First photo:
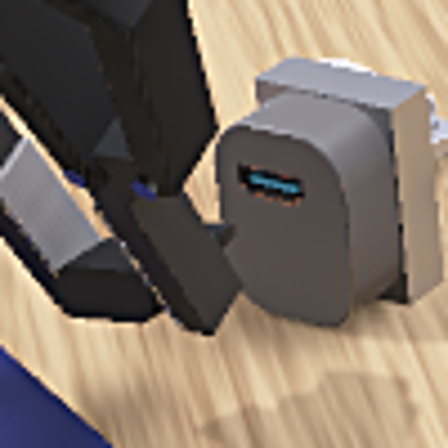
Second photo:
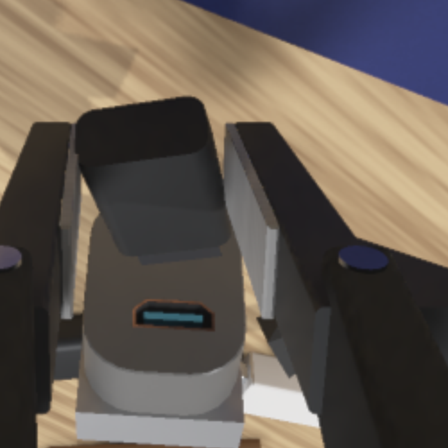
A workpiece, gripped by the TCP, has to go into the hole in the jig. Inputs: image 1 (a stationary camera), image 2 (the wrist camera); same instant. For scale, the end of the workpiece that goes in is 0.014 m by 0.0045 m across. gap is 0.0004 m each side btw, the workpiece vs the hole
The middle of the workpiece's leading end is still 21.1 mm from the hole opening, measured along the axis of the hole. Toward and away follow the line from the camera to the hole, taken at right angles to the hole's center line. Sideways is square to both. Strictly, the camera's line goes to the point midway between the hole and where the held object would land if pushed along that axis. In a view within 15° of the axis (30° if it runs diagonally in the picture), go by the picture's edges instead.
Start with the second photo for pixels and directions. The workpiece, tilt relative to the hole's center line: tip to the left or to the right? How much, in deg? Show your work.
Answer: Tip at x=180, y=249
30 mm back along its center line: x=149, y=159
If it were straight, that would be at x=192, y=131
The difference has a component of 39.2 px to the left
At about 6.81 px/mm, that's 39.2 / 6.81 = 5.8 mm
Its rear end leans asin(5.8 / 30) = 11° that way, so its tip points to the right
Answer: Right, 11 degrees
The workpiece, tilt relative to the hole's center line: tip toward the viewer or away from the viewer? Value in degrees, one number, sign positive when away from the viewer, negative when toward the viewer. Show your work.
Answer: Tip at x=180, y=249
30 mm back along its center line: x=149, y=159
If it were straight, that would be at x=192, y=131
The difference has a component of 28.4 px toward the viewer
At about 5.03 px/mm, that's 28.4 / 5.03 = 5.6 mm
Its rear end leans asin(5.6 / 30) = 11° that way, so its tip points away from the viewer
Answer: 11
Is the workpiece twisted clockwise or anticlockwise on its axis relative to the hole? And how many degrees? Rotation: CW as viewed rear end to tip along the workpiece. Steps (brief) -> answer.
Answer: Across its tip, its midline runs from x=141, y=254 to x=220, y=244
Matched to the hole, that would run from x=141, y=251 to x=221, y=247
So it's rolled about 4° anticlockwise
Answer: Anticlockwise, 4 degrees
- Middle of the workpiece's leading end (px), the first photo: x=201, y=232
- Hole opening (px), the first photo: x=270, y=185
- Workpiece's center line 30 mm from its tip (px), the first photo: x=124, y=281
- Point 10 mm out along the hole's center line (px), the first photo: x=238, y=207
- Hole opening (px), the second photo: x=173, y=314
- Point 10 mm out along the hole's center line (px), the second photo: x=176, y=285
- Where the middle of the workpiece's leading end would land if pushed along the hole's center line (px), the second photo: x=174, y=314
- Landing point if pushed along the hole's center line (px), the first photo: x=270, y=185
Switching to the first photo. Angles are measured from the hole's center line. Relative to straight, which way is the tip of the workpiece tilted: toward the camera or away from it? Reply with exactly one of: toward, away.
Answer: away
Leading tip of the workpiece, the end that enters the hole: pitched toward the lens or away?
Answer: Away
